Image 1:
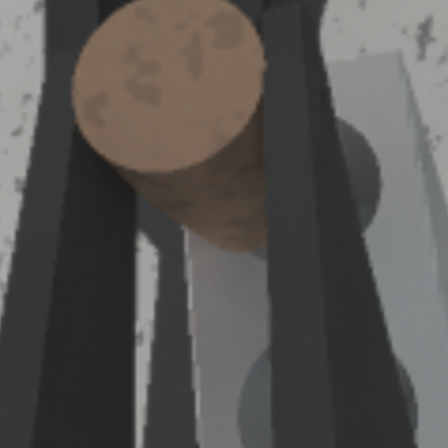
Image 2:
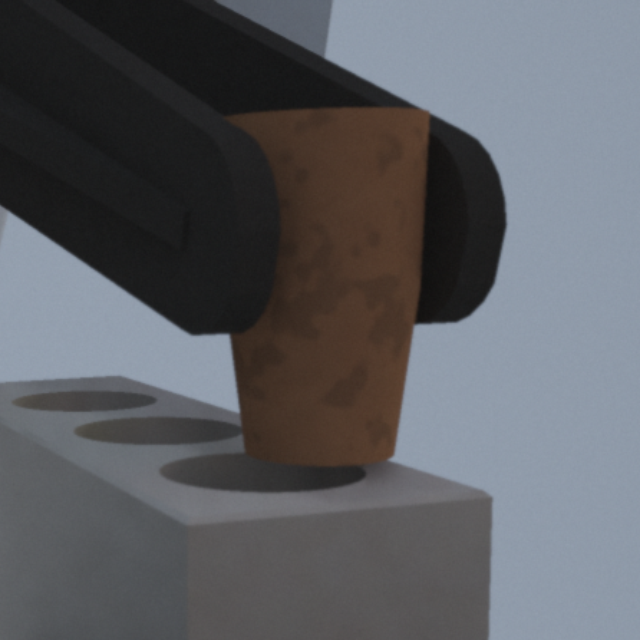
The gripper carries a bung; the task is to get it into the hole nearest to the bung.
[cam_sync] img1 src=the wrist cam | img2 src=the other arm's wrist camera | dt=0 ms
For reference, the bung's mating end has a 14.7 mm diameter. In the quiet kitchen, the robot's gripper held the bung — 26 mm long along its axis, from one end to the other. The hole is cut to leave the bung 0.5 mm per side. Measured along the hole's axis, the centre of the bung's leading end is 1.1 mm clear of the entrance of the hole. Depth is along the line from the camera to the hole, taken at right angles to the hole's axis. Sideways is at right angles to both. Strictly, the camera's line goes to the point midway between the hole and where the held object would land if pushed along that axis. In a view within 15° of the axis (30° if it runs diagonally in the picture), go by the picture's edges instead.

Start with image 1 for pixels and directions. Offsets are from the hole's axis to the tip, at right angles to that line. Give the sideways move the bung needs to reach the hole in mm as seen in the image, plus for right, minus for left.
+4.7 mm

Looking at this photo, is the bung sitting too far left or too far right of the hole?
It's sitting too far left.
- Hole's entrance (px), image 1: [298, 186]
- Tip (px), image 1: [244, 193]
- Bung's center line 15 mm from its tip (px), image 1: [203, 131]
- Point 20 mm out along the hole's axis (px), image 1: [249, 99]
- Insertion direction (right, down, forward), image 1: [0.27, 0.48, 0.83]
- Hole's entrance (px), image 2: [261, 471]
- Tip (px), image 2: [318, 452]
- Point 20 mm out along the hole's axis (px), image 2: [262, 209]
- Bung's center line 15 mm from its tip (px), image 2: [320, 259]
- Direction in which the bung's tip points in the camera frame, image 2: [0.02, 0.99, 0.13]
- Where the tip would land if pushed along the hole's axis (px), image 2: [318, 465]
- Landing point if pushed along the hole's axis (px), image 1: [247, 197]
